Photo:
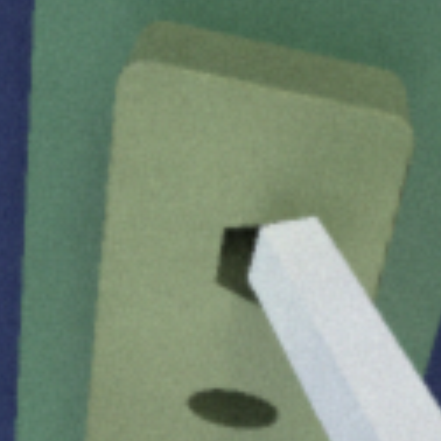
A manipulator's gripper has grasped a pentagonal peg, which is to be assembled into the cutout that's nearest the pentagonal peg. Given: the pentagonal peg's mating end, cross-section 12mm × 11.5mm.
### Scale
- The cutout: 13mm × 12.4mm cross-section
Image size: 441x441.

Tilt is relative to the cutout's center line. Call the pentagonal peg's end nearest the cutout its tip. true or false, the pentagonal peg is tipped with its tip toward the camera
true
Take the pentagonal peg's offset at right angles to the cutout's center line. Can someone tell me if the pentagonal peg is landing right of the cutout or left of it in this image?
It's landing right of it.
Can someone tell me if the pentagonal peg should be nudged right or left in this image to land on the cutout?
It should be nudged left.
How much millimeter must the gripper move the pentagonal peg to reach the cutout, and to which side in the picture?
4 mm to the left
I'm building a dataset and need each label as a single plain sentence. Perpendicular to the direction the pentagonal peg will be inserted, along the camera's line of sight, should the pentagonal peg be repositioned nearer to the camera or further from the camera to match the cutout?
It should be repositioned further from the camera.
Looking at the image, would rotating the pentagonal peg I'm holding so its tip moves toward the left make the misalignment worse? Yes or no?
Yes
